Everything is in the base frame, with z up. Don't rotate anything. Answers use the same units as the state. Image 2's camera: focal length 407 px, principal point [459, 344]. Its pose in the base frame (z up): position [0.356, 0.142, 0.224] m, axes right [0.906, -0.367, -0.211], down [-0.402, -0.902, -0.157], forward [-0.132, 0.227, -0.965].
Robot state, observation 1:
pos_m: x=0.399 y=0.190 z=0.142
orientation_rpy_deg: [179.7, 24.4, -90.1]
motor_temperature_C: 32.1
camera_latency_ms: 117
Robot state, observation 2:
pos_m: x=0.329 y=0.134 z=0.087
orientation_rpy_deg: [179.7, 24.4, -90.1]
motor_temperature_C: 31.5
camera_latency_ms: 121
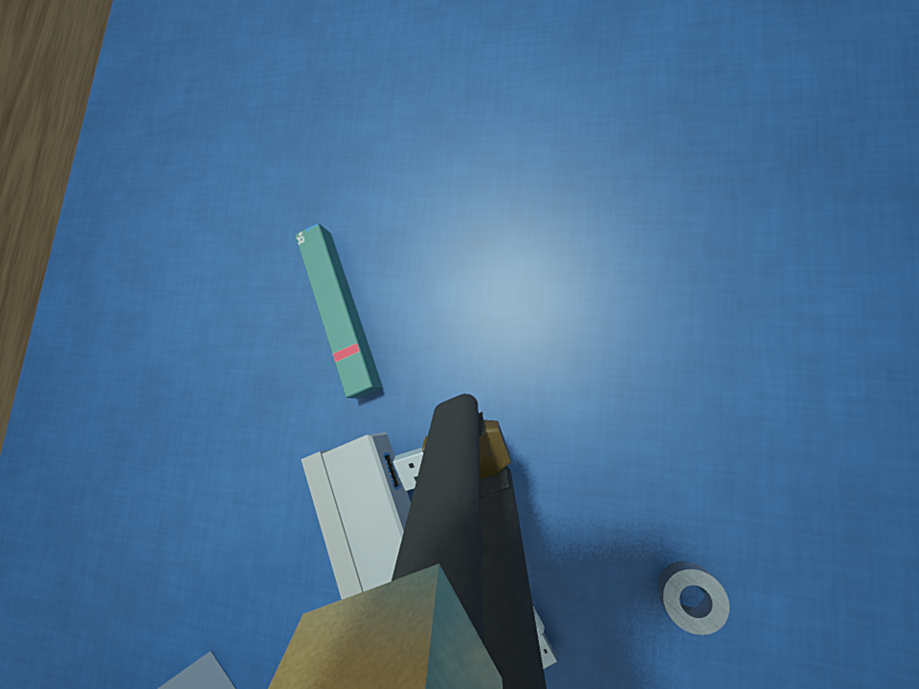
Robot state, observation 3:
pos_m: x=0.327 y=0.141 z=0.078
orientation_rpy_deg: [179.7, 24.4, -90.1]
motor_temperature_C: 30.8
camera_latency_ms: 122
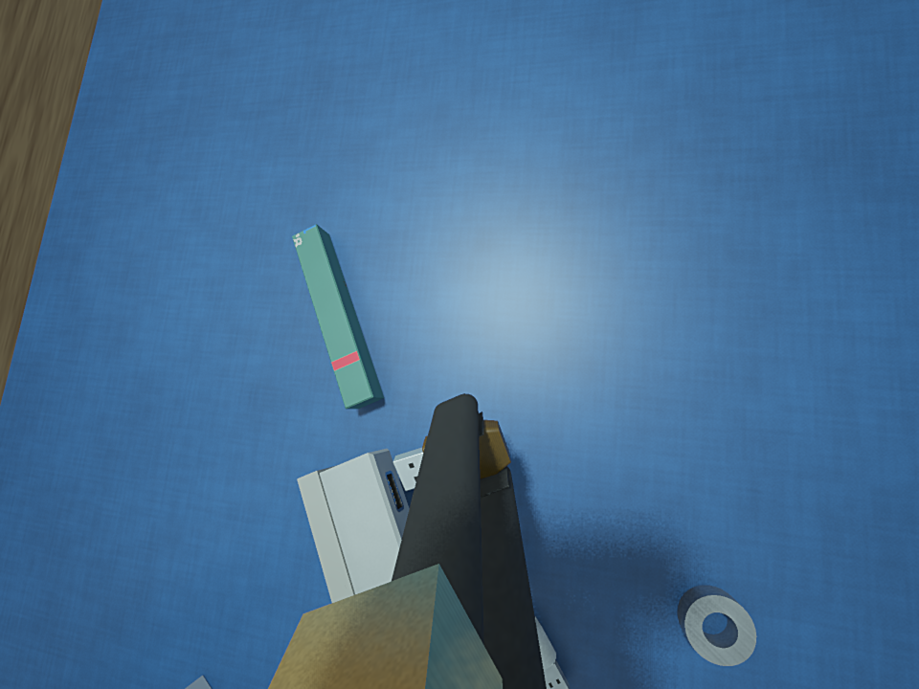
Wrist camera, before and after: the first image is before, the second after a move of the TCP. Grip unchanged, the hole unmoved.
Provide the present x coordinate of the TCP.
0.327 m
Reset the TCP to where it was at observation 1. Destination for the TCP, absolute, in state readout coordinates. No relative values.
x=0.399 y=0.190 z=0.142
